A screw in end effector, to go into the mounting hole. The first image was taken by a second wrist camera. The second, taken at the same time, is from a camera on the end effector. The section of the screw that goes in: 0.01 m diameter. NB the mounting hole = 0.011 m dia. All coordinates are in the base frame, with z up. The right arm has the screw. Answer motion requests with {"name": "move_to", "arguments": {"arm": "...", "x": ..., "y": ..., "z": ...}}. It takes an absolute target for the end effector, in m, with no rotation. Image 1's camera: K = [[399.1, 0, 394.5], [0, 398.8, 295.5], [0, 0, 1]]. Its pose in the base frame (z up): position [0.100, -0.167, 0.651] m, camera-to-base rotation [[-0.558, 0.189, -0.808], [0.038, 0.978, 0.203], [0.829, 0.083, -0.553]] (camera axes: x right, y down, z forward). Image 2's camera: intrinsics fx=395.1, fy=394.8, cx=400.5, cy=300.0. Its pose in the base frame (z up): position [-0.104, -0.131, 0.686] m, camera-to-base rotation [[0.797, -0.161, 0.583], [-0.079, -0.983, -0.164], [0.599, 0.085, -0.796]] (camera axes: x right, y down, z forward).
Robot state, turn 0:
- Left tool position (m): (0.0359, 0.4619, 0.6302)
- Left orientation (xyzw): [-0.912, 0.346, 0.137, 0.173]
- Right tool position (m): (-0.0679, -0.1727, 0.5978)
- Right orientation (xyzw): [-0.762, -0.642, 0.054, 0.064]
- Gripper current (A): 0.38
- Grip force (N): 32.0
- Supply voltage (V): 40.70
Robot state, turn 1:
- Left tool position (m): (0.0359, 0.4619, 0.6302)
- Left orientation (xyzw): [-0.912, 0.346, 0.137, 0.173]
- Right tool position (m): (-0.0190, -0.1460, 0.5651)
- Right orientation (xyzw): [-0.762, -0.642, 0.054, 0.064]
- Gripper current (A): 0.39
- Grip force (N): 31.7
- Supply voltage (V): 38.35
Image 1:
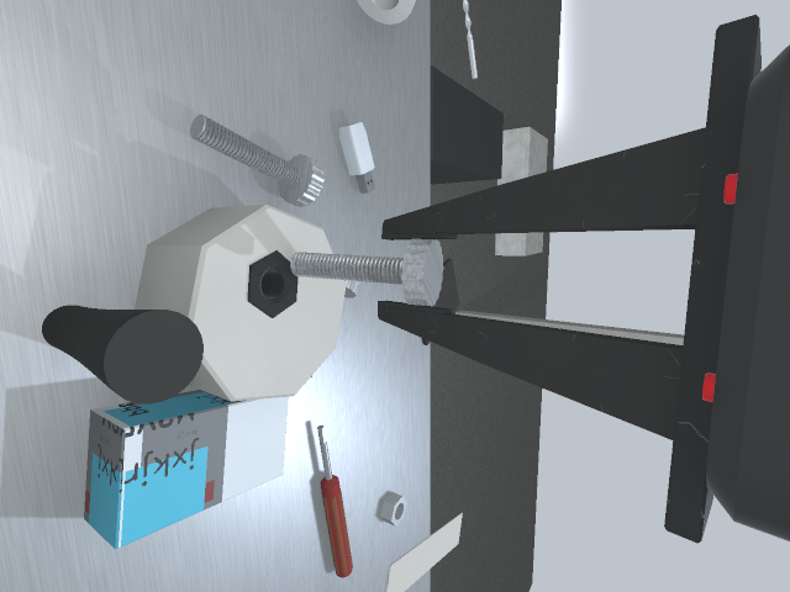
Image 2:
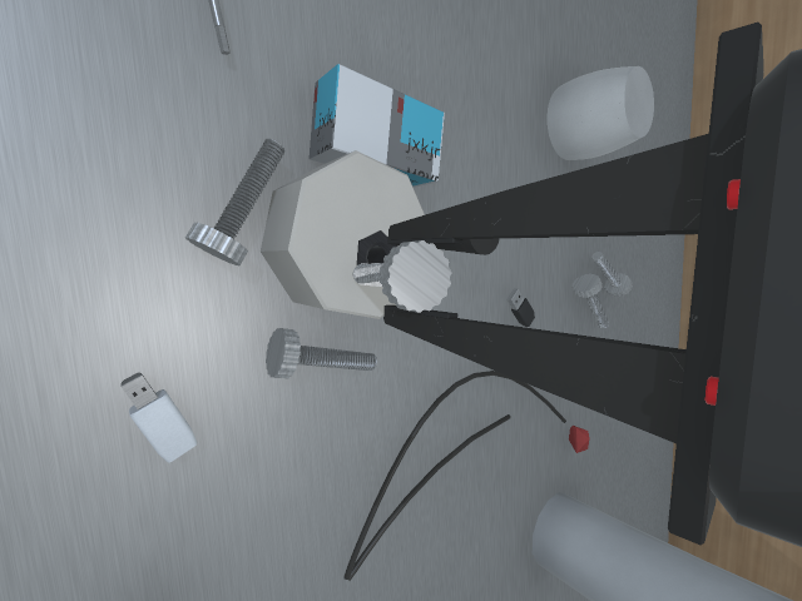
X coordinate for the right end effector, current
-0.0190 m
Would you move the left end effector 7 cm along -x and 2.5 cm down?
{"name": "move_to", "arguments": {"arm": "left", "x": -0.0341, "y": 0.4619, "z": 0.6052}}
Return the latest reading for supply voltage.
38.35 V
